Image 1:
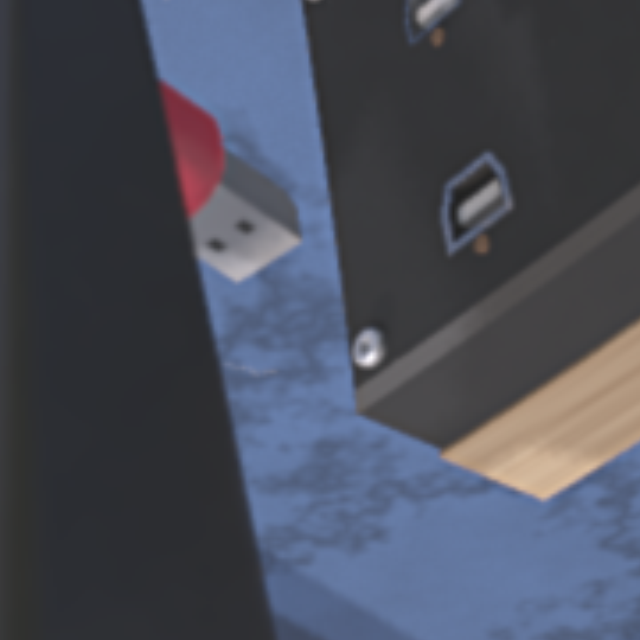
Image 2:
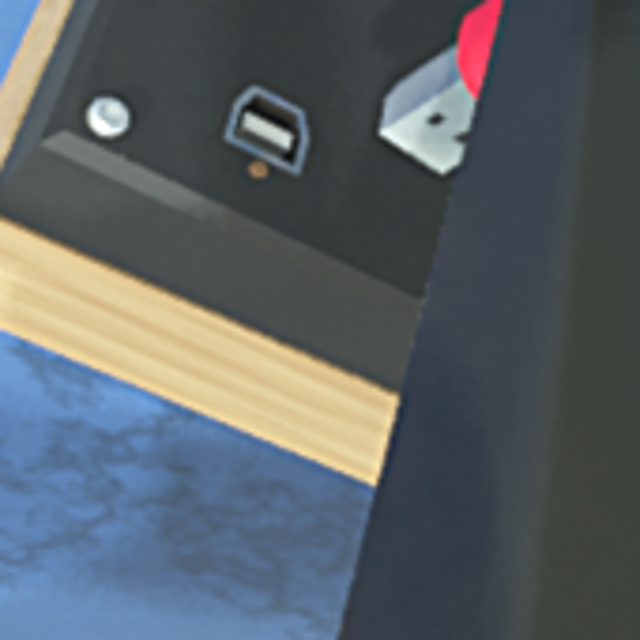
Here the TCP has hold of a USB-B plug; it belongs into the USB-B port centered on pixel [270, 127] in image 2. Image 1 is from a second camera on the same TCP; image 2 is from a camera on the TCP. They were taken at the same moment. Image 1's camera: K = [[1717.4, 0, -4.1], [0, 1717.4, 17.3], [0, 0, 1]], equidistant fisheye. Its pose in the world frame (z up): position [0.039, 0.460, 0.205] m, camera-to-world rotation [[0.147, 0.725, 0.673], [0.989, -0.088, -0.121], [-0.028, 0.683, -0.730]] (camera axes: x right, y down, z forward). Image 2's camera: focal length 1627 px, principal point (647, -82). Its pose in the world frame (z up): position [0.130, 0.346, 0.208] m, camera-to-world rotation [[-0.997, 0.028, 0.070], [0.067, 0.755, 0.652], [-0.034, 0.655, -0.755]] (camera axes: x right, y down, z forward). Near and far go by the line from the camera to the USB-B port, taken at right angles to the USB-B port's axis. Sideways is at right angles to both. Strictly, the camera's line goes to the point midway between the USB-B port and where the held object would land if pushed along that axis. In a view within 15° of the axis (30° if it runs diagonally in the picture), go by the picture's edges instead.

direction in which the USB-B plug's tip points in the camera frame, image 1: [0.74, 0.51, 0.44]
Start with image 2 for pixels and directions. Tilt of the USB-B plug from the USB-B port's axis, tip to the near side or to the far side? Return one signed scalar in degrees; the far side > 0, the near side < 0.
-3.7
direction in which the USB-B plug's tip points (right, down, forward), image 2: [-0.73, 0.50, 0.46]
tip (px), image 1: (267, 233)
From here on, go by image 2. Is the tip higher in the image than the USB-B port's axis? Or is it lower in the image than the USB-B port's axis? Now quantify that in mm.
10.8 mm lower
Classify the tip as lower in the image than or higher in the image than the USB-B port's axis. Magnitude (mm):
10.8 mm lower
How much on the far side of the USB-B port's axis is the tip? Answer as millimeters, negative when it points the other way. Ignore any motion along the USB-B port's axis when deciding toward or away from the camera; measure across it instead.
-20.0
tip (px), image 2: (414, 125)
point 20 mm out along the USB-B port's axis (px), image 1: (347, 130)
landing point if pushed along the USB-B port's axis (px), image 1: (516, 353)
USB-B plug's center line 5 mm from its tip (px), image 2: (448, 103)
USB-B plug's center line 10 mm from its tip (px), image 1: (196, 185)
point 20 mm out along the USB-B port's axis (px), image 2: (358, 38)
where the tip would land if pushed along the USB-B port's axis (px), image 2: (239, 288)
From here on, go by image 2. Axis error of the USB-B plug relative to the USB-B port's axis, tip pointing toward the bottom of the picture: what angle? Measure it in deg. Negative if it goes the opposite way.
-7.7
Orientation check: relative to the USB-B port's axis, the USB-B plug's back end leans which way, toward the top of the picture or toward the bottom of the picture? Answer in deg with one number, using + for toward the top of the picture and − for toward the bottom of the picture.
-7.7
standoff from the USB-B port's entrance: 35.1 mm
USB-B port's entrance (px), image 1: (474, 199)
